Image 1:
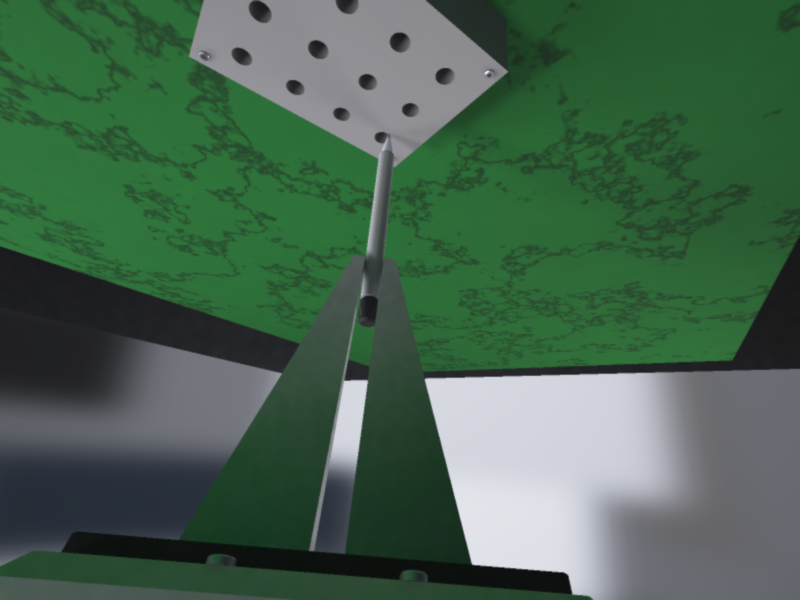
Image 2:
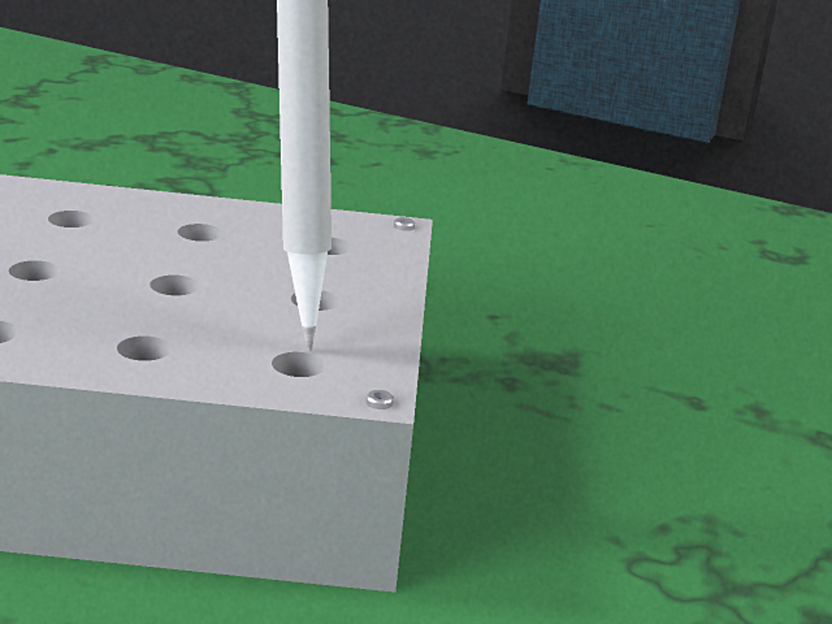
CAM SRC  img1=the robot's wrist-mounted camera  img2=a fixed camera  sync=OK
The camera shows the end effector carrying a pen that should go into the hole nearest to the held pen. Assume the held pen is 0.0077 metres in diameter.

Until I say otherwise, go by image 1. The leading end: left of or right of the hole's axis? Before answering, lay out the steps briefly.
Leading end at (389, 134), hole at (382, 137)
Gap along the axis ≈ 0.2 mm
Pushed straight in, it lands at (389, 133)
Its miss has a component of 6.6 px right
Scale that way ≈ 1.89 px/mm
Offset = 6.6 / 1.89 = 3.5 mm
Final answer: right

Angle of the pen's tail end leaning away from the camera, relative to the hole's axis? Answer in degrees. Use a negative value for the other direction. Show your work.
If it were straight, the pen would be seen about 48° from end-on
It's seen about 38° from end-on
Its tail end leans 48 - 38 = 10° toward the camera, so its leading end points away from the camera
Final answer: -10

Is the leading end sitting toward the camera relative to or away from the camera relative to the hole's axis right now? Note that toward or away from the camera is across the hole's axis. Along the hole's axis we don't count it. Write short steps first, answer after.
Image 1: leading end at (389, 134), hole at (382, 137)
Image 2: leading end at (309, 350), hole at (298, 364)
Let g be the gap along the axis, d the offset away from image 1's camera, and s the offset to the right in image 1
s ≈ 3.5 mm
In image 1 it looks -2.3 mm out along the axis: 0.75 g + 0.66 d - 0.01 s = -2.3
In image 2 it looks 2.4 mm out along the axis: 0.89 g - 0.42 d + 0.2 s = 2.4
Solving: g = 0.2 mm, d = -3.6 mm
Final answer: toward
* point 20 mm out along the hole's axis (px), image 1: (378, 168)
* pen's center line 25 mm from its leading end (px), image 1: (385, 167)
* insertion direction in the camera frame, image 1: [0.07, -0.94, 0.34]
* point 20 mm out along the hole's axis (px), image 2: (306, 248)
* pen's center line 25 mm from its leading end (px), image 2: (306, 198)
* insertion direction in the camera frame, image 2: [-0.09, 0.90, 0.43]
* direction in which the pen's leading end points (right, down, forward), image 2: [0.00, 0.96, 0.29]
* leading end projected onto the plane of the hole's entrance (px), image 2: (309, 351)

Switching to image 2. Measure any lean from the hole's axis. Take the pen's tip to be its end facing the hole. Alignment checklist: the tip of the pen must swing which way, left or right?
left

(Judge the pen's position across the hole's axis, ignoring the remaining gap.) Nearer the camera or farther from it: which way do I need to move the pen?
Nearer the camera.

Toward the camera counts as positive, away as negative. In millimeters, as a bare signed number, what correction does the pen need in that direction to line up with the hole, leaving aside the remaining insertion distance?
4.8
